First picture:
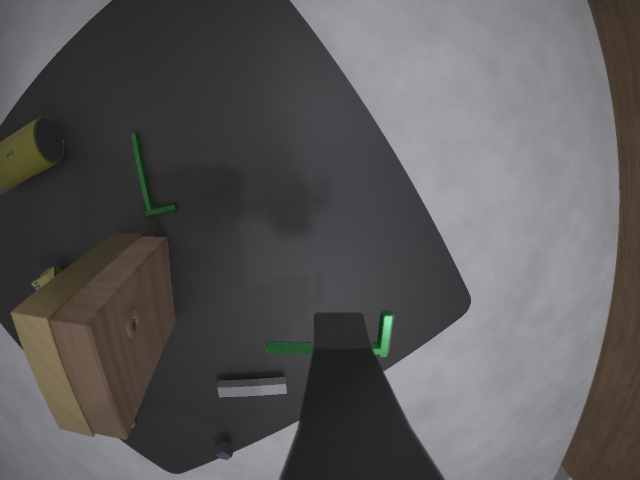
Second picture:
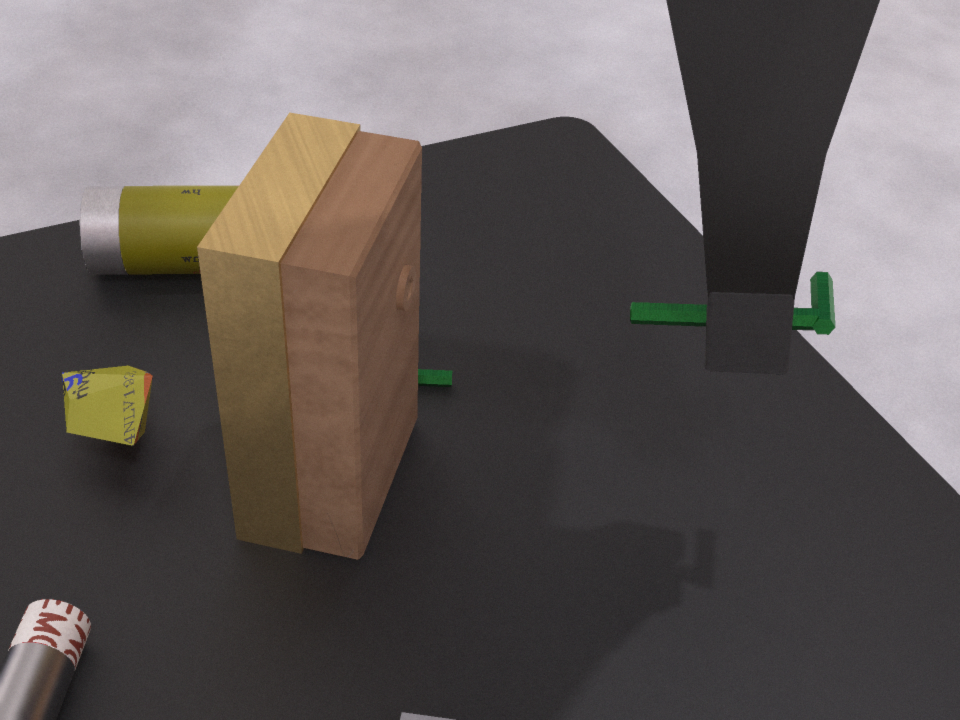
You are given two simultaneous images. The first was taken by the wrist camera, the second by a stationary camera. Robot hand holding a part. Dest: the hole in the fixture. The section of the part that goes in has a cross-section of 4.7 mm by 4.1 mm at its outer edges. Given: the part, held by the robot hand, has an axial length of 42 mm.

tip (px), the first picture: x=266, y=346
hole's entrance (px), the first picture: x=135, y=323
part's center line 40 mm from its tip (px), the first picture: x=382, y=348
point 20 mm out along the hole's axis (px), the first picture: x=185, y=327
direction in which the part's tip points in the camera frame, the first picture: [-1.00, -0.02, -0.01]
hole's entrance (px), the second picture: x=409, y=288
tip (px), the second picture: x=630, y=313
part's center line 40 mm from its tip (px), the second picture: x=823, y=319
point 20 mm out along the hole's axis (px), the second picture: x=496, y=304
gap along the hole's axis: 50 mm
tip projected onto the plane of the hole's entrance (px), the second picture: x=407, y=271
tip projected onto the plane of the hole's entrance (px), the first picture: x=130, y=338
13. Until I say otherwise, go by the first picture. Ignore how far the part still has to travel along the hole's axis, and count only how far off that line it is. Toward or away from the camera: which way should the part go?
Away from the camera
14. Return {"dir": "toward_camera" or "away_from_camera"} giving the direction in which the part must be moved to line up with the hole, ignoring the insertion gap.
{"dir": "away_from_camera"}
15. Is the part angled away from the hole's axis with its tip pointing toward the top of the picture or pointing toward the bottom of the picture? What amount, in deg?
up, 2°
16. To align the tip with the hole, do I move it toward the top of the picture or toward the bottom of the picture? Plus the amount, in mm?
up, 6 mm
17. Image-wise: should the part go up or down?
Up
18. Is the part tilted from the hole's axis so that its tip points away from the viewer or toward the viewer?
away
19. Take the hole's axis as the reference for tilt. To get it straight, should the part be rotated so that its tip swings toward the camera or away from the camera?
Toward the camera
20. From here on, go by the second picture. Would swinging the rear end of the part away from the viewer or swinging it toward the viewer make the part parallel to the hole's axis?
away
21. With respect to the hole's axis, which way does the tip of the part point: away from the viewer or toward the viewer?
away
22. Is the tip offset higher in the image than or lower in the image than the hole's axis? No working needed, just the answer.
higher
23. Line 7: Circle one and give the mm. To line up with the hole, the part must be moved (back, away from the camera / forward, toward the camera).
Back, away from the camera, 6 mm
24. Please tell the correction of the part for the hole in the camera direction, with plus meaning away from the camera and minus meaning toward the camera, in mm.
+6 mm
